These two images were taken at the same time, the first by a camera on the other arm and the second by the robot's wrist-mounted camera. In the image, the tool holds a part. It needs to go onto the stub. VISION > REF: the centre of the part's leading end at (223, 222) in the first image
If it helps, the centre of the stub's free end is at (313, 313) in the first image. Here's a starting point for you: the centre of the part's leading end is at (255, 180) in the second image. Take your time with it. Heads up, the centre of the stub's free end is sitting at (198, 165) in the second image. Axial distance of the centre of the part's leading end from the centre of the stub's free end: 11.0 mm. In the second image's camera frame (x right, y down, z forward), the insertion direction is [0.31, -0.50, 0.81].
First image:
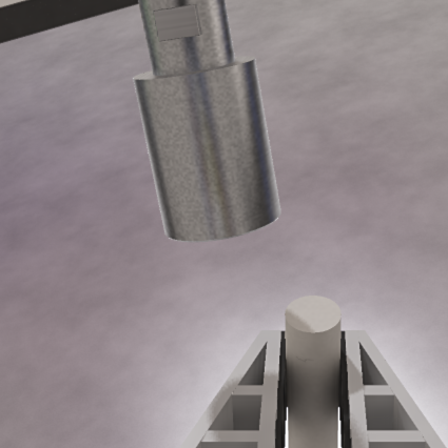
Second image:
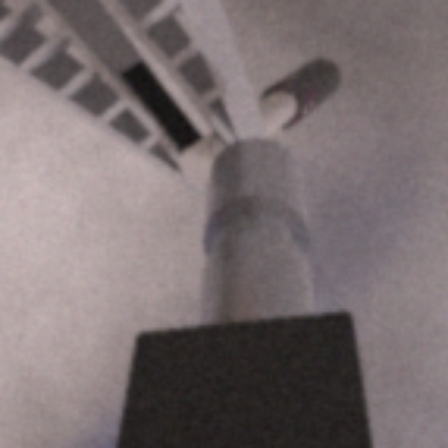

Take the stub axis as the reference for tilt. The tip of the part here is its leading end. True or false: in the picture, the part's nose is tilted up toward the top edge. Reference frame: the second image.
True
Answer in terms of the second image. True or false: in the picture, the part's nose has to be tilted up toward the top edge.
False
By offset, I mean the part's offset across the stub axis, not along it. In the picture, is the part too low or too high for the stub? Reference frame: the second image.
It's too high in the picture.
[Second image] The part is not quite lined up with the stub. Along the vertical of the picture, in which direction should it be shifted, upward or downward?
Downward
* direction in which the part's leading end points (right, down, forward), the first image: [0.15, 0.96, 0.25]
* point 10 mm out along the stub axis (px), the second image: (180, 179)
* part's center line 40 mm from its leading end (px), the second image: (256, 293)
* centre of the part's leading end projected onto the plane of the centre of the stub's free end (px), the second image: (271, 165)
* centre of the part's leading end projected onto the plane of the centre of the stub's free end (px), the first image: (227, 278)
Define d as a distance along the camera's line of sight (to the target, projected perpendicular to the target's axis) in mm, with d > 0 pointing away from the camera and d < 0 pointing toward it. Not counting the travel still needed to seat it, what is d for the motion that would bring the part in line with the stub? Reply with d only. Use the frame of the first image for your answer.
-9.4
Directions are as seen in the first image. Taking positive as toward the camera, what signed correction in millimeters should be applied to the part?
+9.4 mm
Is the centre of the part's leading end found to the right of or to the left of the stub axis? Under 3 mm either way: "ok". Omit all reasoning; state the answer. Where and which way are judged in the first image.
left
